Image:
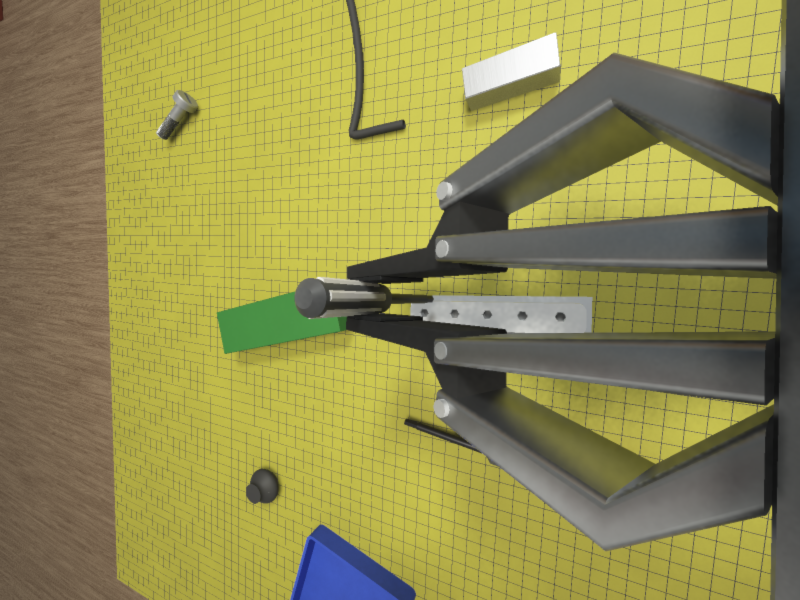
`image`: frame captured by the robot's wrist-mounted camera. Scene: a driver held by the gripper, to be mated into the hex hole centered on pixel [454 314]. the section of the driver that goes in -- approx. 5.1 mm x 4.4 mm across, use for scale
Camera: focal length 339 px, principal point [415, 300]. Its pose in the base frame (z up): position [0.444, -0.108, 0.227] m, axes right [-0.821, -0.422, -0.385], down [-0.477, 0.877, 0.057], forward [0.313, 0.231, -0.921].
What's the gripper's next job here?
Swing the driver's back end 3° toward the bottom of the picture, pivoting on its leading end. Shift the driver 12.9 mm toward the bottom of the picture and 7.7 mm nearer to the camera. Then guide it straight in.
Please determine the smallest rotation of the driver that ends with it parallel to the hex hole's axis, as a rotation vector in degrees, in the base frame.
[-3, -2, 0]
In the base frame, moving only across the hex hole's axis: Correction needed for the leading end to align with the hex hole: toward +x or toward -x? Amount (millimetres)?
-x, 14.4 mm
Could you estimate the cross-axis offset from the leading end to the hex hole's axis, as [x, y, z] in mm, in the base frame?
[-14.4, 4.4, 0.0]
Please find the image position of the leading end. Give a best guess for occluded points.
[430, 299]
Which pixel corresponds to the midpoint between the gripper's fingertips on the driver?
[367, 298]
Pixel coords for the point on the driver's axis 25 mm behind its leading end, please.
[414, 298]
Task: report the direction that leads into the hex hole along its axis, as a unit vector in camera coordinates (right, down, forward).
[0.38, -0.06, 0.92]
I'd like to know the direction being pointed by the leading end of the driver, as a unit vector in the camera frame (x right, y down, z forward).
[0.40, 0.00, 0.92]
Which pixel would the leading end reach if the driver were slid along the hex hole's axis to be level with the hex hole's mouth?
[438, 297]
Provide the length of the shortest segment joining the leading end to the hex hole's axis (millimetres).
15.1 mm
